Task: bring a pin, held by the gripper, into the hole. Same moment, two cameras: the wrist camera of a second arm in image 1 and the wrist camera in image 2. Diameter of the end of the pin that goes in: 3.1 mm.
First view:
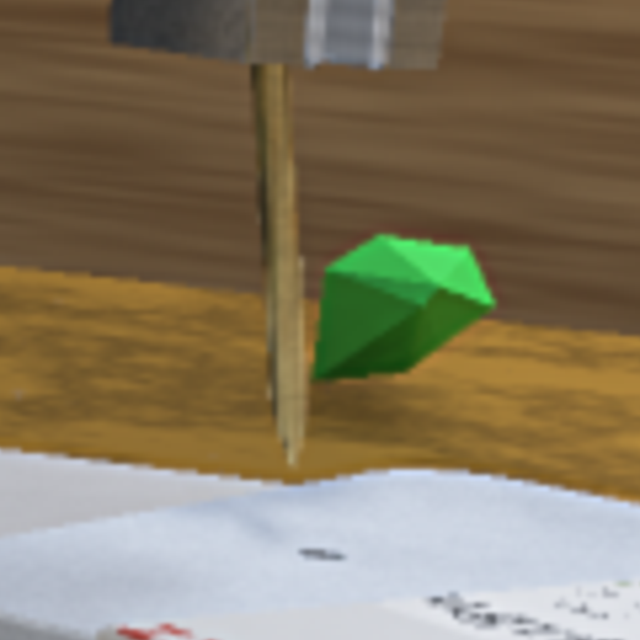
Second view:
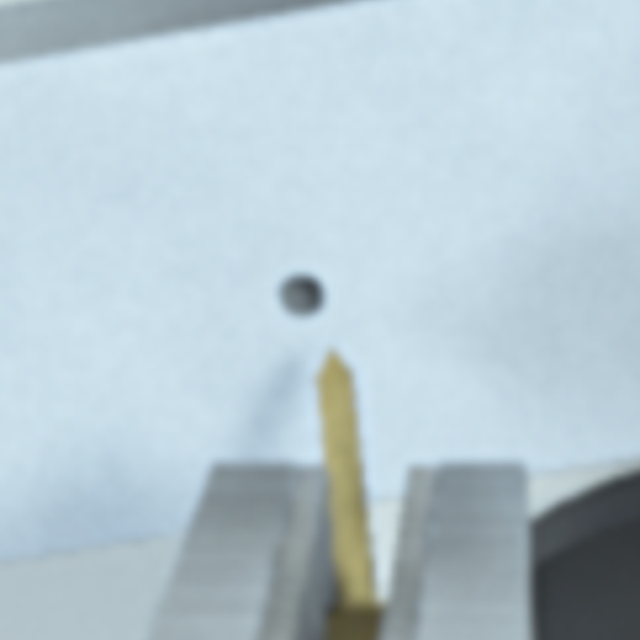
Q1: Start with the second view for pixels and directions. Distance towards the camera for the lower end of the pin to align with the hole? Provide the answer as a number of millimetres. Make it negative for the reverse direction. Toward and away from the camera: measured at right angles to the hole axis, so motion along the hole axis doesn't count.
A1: 0.6

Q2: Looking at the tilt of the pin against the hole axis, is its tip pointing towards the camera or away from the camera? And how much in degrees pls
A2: Towards, 2.4°

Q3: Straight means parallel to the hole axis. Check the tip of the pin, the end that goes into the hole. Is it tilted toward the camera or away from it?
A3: Toward the camera

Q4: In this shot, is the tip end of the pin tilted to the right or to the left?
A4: It's tilted to the left.

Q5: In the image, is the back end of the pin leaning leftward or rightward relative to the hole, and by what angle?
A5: Rightward, 9.0°
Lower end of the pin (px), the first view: (293, 467)
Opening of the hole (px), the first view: (322, 554)
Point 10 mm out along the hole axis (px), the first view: (334, 435)
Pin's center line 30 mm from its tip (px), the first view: (271, 94)
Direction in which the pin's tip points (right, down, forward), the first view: [0.07, 0.93, 0.37]
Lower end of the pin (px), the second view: (332, 349)
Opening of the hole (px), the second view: (302, 295)
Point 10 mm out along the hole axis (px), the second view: (288, 348)
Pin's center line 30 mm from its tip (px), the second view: (352, 560)
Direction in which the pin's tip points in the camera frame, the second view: [-0.14, -0.56, 0.82]
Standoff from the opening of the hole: 7.3 mm
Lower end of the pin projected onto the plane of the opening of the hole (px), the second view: (340, 311)
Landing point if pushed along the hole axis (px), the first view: (284, 554)

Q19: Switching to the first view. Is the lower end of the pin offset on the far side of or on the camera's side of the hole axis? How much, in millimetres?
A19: Camera's side, 1.3 mm
